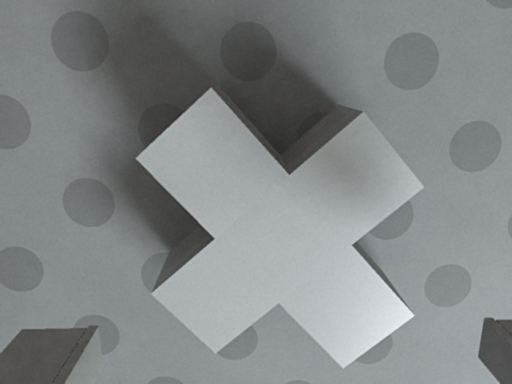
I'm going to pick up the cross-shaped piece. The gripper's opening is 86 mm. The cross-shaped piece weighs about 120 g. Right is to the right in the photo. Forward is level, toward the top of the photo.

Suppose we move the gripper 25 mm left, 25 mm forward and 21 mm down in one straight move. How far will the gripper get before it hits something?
All the way
